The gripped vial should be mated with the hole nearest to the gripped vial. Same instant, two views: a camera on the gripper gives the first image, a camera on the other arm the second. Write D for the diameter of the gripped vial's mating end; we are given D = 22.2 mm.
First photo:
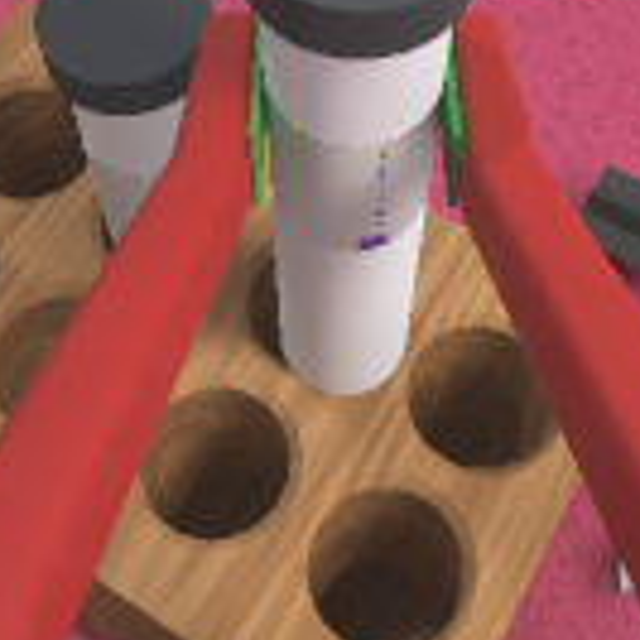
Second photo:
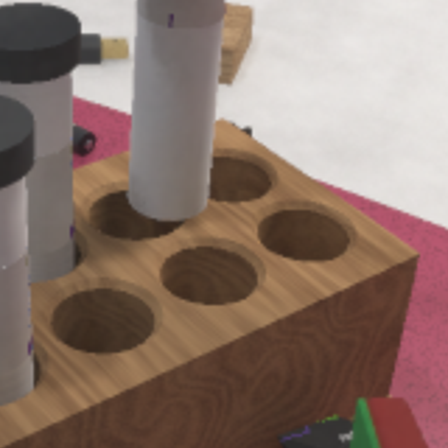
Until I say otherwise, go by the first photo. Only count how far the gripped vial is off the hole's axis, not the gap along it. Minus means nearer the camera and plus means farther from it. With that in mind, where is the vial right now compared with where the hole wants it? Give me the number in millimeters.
-7.9 mm
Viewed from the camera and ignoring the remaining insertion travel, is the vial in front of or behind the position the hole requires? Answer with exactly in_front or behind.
in_front
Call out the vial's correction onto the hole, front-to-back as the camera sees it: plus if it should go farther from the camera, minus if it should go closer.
+7.9 mm
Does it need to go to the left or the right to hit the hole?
left
